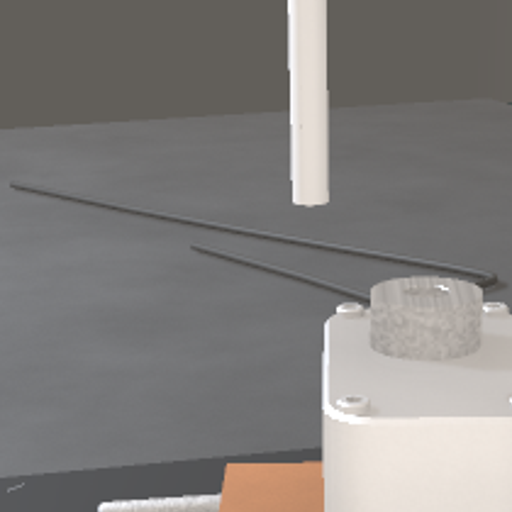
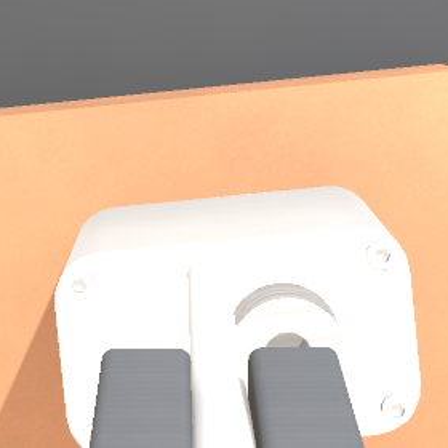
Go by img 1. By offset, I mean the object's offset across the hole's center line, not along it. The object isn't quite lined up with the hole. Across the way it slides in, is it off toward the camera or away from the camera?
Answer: toward

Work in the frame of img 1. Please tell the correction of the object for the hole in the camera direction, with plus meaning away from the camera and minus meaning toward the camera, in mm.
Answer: +14 mm

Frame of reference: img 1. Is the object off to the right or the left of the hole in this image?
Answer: The left

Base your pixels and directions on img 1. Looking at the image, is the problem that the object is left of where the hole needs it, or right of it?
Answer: It's left of it.

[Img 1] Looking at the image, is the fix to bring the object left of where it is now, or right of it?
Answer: The fix is to bring it right.
